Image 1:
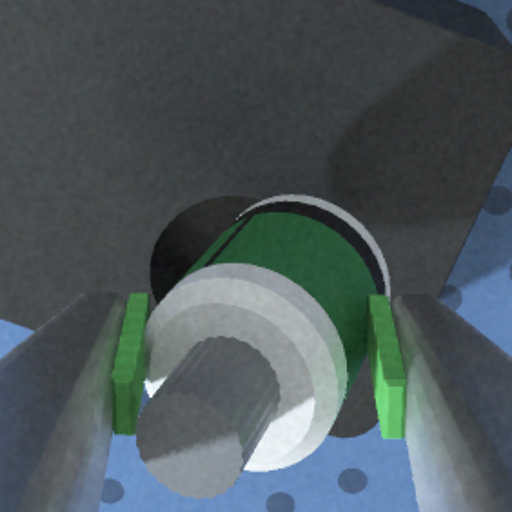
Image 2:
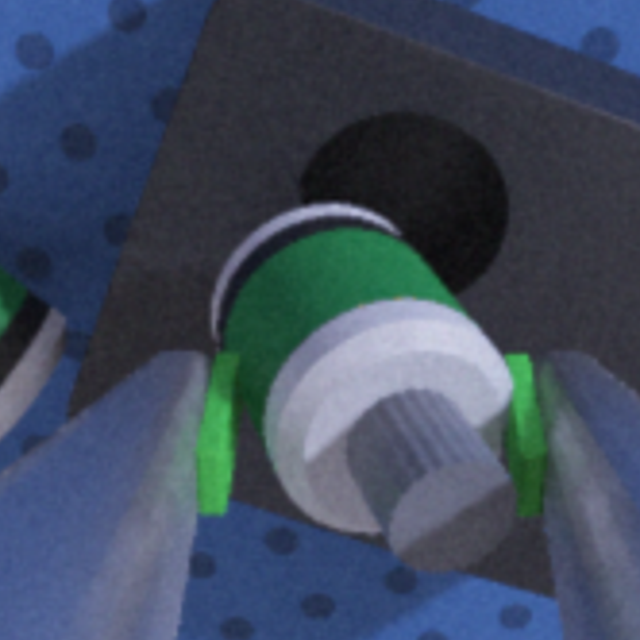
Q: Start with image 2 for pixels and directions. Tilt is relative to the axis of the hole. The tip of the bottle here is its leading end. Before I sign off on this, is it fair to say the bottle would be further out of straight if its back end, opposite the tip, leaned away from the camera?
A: Yes
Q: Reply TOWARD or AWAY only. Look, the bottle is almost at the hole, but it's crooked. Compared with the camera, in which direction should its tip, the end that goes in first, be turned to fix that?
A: AWAY
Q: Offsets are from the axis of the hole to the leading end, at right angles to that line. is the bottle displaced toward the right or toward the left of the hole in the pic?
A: toward the left
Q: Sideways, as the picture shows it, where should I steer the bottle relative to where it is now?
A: Further right
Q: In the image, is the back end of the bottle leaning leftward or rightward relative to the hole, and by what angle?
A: Rightward, 19°
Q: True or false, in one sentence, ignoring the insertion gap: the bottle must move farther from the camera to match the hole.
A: False, it must not move farther from the camera.
